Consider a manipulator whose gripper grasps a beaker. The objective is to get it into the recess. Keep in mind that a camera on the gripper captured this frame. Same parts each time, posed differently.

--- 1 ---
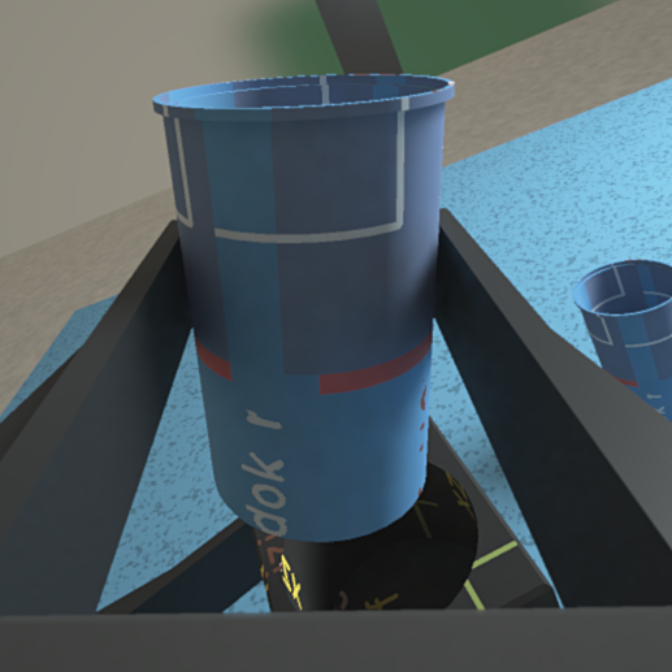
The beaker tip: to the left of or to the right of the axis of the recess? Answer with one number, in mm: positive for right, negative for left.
-4.1
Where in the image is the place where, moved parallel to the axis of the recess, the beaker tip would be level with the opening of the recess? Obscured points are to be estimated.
(361, 546)
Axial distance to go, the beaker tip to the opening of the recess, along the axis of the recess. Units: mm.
29.5 mm

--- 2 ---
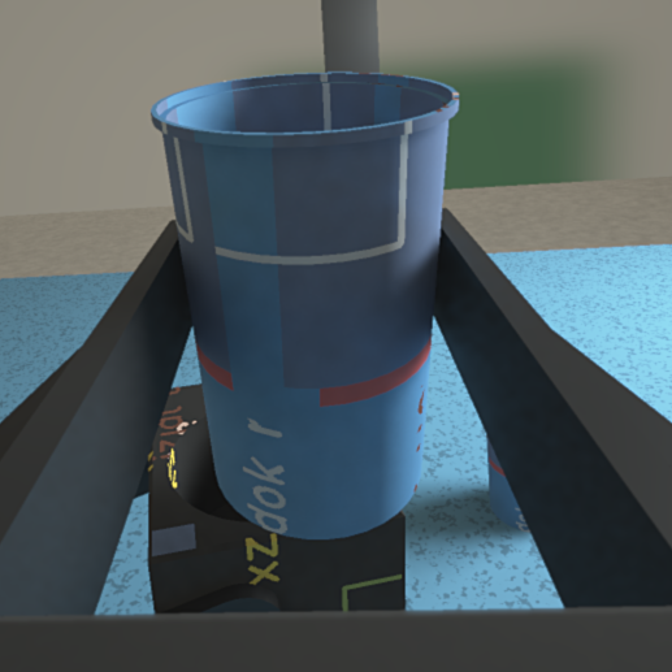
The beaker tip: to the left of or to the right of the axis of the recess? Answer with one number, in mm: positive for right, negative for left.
13.8
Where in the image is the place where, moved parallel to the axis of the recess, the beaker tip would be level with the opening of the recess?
(319, 500)
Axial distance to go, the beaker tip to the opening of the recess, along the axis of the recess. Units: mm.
13.0 mm

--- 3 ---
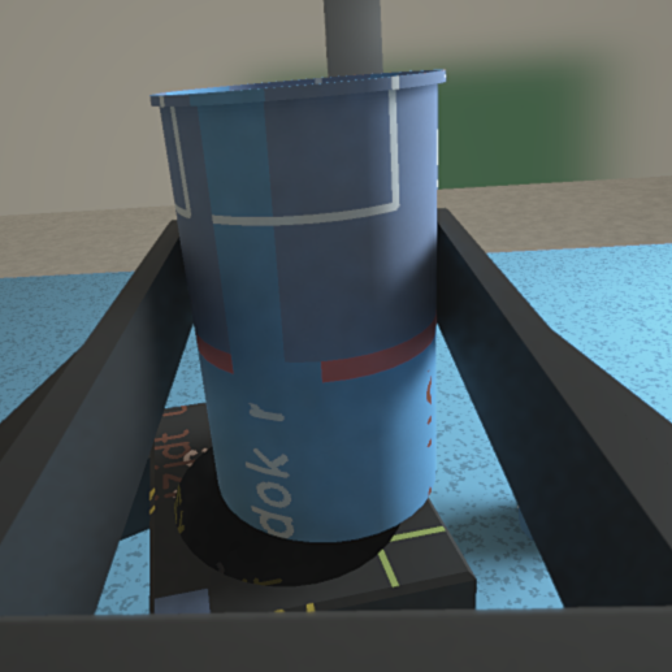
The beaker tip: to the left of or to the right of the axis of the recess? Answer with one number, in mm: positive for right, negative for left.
8.4
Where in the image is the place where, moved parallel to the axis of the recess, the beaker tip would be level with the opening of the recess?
(326, 476)
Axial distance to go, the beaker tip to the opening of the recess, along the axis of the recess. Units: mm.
3.1 mm

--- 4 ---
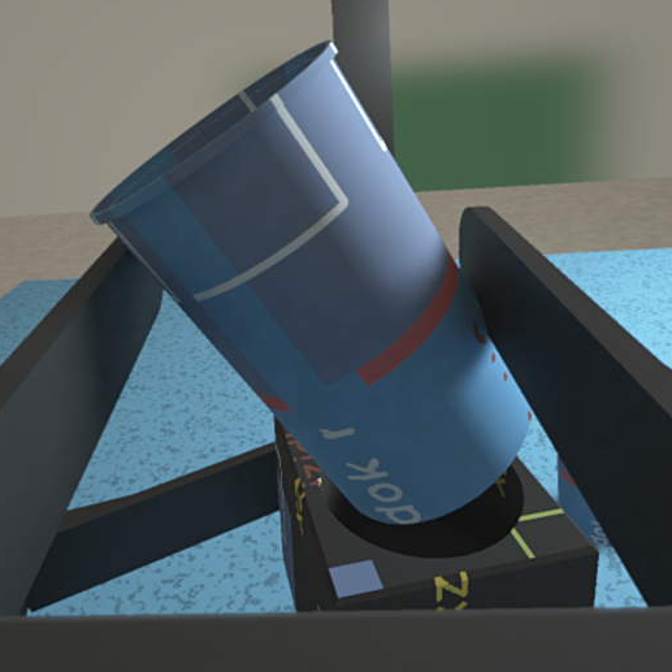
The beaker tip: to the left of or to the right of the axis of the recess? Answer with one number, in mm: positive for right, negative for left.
2.7
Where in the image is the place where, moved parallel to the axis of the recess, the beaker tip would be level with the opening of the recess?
(429, 511)
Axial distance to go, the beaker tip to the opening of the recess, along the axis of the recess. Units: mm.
22.2 mm

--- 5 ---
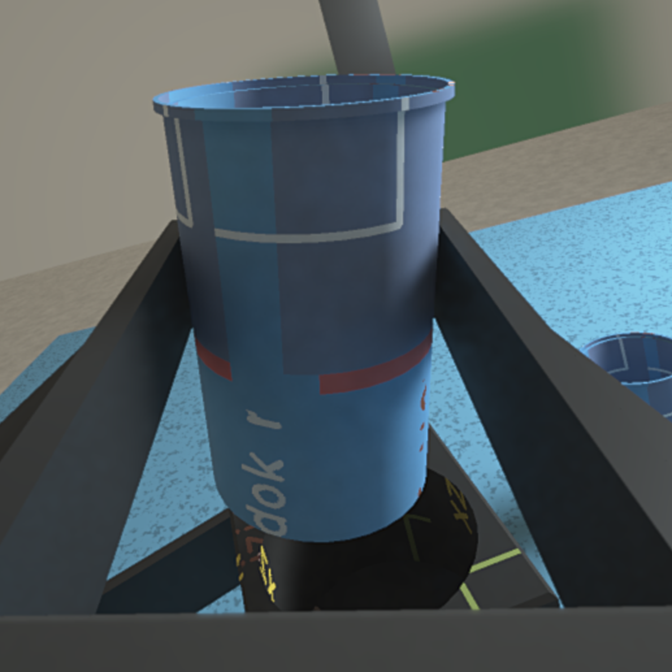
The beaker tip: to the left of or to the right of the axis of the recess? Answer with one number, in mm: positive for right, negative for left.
-5.5
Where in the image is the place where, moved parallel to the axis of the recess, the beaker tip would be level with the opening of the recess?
(337, 524)
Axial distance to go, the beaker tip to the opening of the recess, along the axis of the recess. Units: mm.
18.4 mm

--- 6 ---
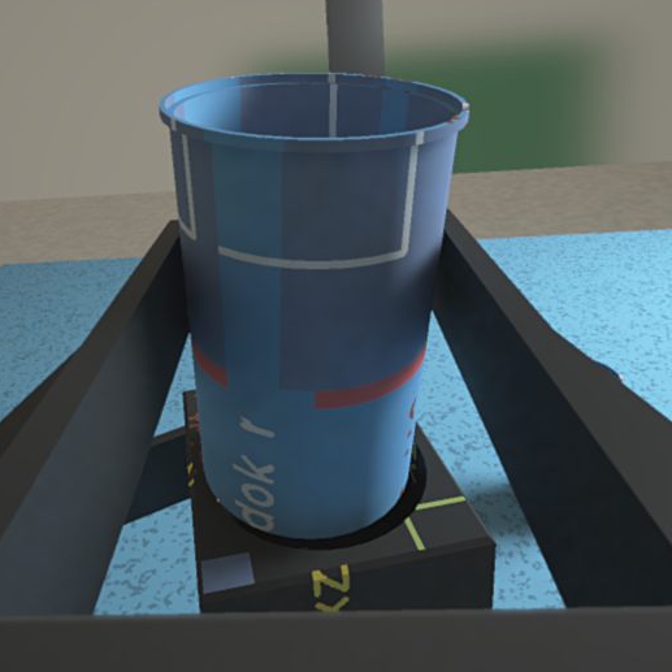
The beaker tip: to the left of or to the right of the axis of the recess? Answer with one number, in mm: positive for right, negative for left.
-2.9
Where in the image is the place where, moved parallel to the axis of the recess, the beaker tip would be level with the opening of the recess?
(305, 461)
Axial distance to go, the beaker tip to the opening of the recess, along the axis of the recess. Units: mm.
2.4 mm

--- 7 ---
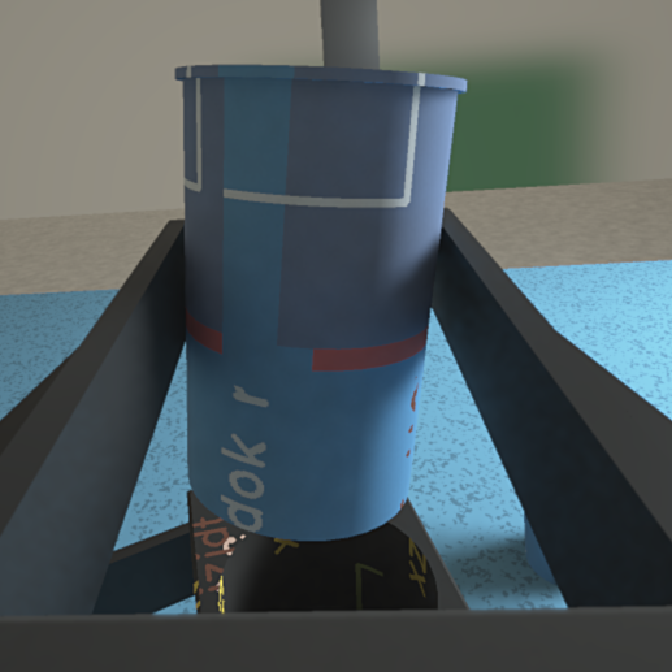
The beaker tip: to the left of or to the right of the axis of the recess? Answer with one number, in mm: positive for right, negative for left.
-5.2
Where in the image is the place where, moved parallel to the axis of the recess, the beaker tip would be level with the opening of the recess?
(304, 582)
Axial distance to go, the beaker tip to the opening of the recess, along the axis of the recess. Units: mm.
31.0 mm

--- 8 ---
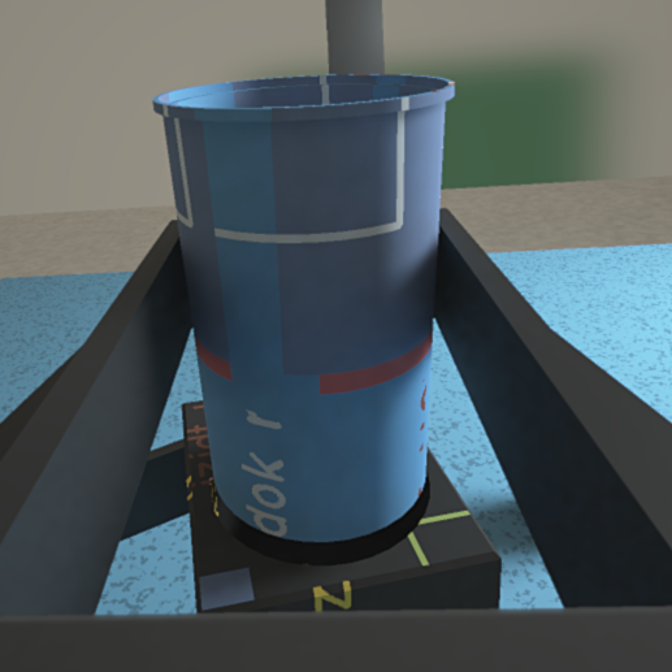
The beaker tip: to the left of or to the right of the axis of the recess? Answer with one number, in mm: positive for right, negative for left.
0.0
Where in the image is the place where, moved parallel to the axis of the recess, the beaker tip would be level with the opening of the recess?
(319, 478)
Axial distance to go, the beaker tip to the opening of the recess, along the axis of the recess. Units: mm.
4.7 mm
